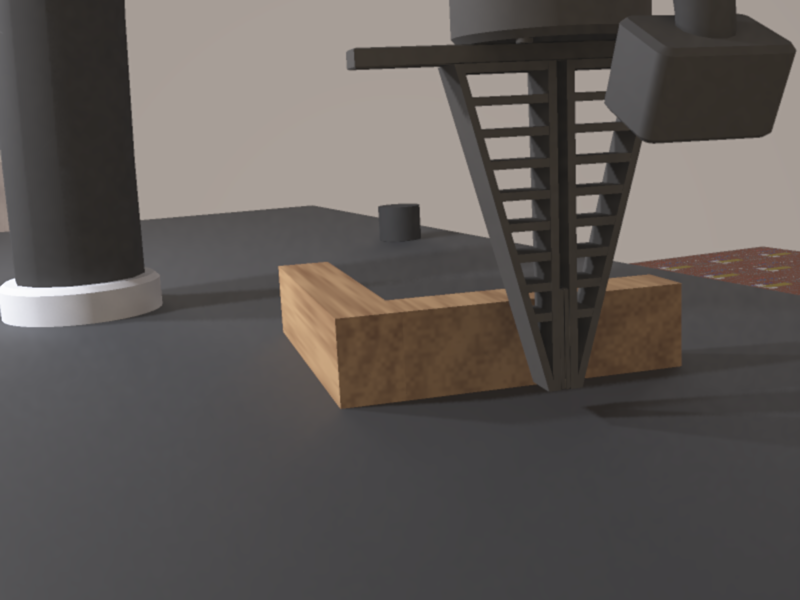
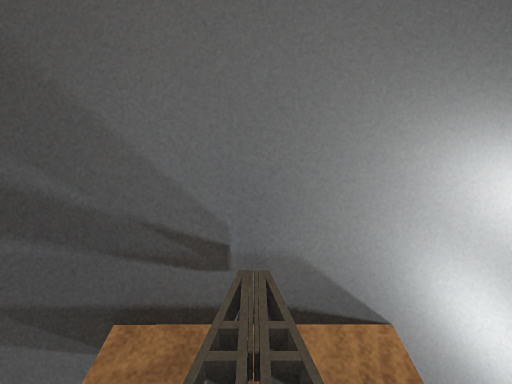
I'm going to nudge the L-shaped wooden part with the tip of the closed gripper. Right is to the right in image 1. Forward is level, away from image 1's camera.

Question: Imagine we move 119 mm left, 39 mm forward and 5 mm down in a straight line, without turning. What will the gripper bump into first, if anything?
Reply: The L-shaped wooden part
